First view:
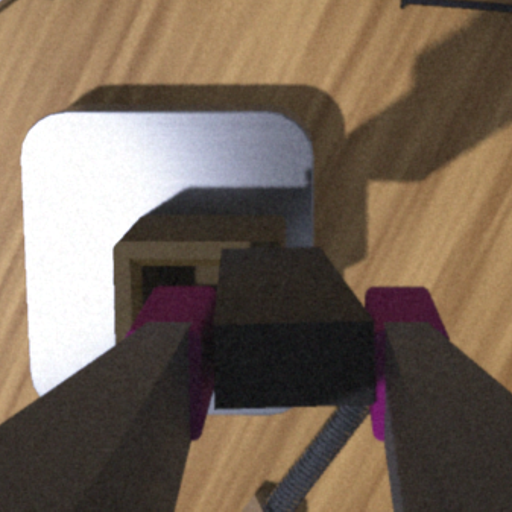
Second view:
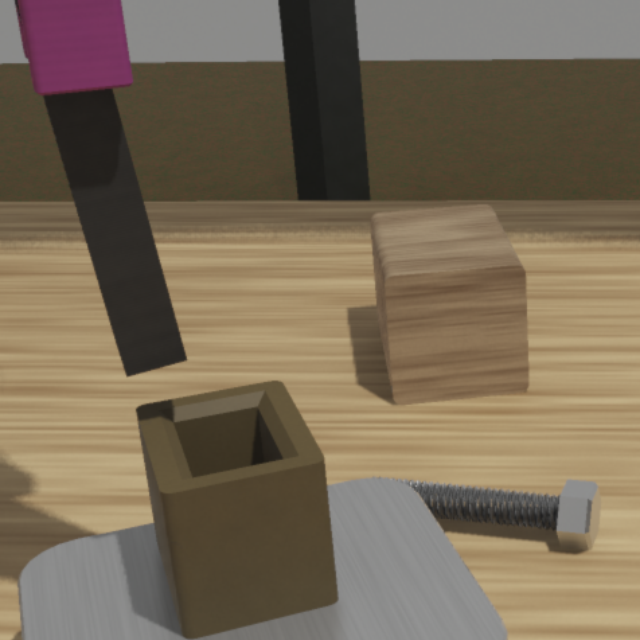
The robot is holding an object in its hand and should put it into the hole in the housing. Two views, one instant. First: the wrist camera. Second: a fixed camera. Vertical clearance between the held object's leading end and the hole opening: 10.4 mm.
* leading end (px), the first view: (271, 273)
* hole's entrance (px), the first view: (198, 303)
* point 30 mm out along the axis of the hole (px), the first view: (177, 352)
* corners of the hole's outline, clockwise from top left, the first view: (139, 268), (255, 268), (256, 337), (141, 337)
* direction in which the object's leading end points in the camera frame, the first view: [-0.09, -0.03, 1.00]
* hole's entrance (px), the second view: (226, 432)
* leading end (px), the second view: (151, 352)
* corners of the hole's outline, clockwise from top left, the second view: (171, 412), (256, 396), (284, 453), (192, 471)
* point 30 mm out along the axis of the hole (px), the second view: (204, 268)
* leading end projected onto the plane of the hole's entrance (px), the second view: (159, 405)
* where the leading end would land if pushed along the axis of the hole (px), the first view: (273, 260)
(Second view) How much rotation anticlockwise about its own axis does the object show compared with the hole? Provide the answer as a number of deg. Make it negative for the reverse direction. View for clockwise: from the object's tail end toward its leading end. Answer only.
0
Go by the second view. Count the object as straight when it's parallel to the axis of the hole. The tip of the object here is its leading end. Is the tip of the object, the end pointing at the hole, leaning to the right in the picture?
Yes
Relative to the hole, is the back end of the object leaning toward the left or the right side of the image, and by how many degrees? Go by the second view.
Toward the left side, 7 degrees
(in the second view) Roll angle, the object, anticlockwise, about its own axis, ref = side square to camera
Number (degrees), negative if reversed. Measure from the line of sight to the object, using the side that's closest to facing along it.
2
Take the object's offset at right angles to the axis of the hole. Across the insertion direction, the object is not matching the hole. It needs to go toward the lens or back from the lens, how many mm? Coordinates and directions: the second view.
Toward the lens, 14.9 mm.
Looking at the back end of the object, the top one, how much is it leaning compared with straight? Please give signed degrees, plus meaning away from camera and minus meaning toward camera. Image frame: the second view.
+4°
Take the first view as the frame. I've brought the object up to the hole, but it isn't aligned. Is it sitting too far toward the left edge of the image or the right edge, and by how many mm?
The right edge, 12.4 mm
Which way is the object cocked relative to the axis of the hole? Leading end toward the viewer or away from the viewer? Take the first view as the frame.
away
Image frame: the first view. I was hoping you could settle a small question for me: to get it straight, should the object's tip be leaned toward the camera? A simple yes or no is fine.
Yes
